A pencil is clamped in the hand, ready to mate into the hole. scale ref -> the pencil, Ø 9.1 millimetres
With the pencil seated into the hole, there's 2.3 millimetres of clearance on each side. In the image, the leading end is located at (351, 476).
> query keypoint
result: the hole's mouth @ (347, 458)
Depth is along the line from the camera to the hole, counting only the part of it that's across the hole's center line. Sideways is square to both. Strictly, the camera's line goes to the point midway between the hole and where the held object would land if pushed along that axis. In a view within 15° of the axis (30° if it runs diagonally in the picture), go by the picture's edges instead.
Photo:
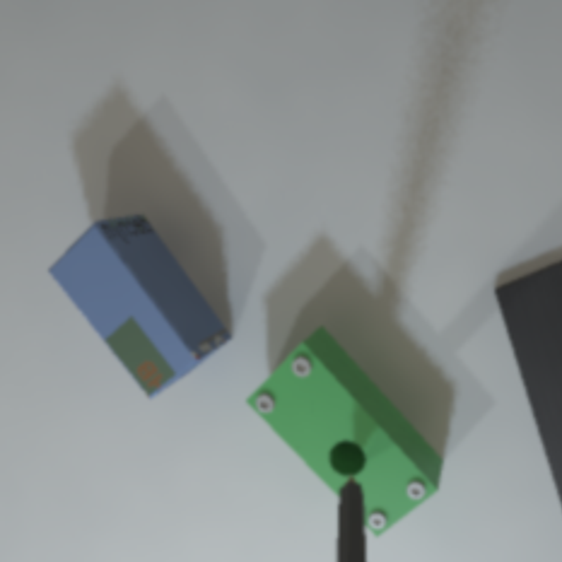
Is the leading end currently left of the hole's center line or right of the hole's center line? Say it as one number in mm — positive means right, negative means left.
+4.3
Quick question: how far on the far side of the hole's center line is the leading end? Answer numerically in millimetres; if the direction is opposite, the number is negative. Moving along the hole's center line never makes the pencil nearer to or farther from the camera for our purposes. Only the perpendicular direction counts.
+3.6
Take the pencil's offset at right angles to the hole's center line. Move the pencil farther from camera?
No
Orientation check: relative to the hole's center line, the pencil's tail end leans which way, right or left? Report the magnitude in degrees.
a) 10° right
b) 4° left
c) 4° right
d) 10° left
a
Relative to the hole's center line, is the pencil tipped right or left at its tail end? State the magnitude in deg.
Right, 10°
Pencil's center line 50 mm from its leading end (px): (351, 542)
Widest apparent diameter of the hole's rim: 38 px
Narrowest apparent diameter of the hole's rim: 35 px
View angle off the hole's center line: 23°
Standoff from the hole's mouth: 4.3 mm
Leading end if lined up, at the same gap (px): (345, 463)
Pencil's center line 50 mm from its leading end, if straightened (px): (321, 540)
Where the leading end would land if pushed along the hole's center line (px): (353, 472)
